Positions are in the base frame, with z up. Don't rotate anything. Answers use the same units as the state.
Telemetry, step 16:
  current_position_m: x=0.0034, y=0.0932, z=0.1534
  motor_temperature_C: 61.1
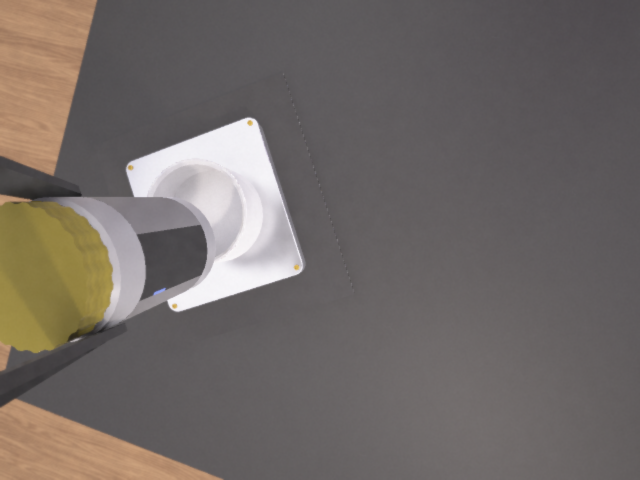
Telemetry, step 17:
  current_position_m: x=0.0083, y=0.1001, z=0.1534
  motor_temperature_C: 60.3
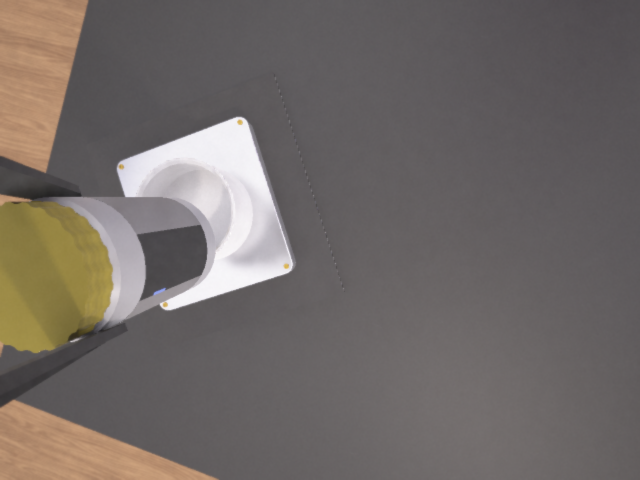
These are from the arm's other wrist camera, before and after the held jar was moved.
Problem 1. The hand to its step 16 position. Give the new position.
x=0.0034, y=0.0932, z=0.1534
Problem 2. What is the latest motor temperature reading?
60.3 C
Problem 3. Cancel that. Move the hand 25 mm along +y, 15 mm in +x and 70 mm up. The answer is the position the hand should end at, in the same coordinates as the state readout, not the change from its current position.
x=0.0233, y=0.1251, z=0.2234
